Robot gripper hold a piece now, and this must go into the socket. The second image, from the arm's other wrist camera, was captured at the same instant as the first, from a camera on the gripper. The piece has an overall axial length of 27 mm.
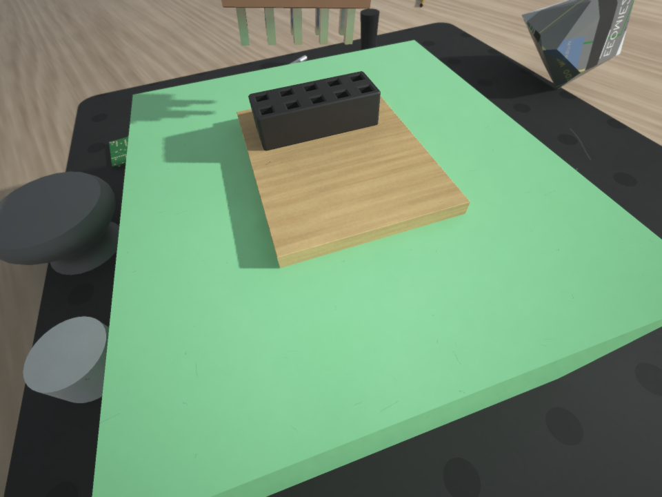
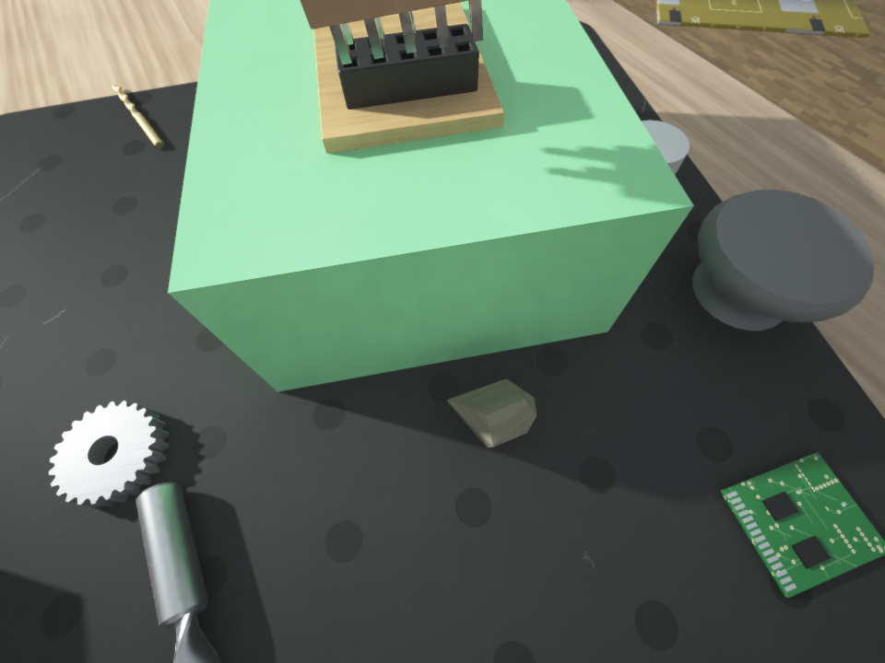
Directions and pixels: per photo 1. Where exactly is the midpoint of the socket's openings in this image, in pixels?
(313, 92)
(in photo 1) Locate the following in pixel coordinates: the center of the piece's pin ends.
(296, 38)
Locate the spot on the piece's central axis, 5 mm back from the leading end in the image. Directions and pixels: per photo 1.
(295, 20)
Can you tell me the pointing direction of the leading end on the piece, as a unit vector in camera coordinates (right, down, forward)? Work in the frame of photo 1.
[-0.06, 0.62, 0.78]
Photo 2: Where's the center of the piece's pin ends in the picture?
(411, 40)
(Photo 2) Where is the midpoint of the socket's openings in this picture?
(405, 46)
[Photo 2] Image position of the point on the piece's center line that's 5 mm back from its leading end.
(407, 17)
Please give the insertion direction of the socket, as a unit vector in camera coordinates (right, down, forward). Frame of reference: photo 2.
[0.03, 0.46, 0.89]
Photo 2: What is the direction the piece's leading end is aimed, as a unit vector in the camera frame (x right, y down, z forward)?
[0.13, 0.44, 0.89]
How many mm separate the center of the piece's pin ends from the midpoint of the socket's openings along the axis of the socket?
9.9 mm
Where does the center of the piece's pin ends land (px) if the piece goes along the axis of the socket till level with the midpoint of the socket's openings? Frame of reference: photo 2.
(414, 79)
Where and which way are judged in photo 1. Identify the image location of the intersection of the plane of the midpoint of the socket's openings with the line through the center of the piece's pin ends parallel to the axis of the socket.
(300, 70)
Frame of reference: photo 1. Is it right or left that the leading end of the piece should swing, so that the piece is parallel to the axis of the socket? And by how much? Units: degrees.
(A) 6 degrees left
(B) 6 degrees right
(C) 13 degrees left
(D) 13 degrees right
B
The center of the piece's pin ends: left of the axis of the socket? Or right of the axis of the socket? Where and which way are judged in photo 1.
left
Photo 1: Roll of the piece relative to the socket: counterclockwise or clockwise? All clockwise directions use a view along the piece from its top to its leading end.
clockwise
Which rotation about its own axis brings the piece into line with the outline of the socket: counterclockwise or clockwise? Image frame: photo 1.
counterclockwise
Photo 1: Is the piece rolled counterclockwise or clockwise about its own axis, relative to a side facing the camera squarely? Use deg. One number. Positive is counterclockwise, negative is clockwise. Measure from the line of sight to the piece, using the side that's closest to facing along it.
6
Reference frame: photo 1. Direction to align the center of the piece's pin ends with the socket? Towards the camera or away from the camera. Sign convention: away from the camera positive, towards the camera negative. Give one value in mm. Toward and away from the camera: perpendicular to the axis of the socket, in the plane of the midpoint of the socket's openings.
-15.7
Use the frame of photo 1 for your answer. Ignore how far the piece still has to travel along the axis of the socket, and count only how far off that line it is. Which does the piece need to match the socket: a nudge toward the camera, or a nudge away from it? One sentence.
It needs a nudge toward the camera.
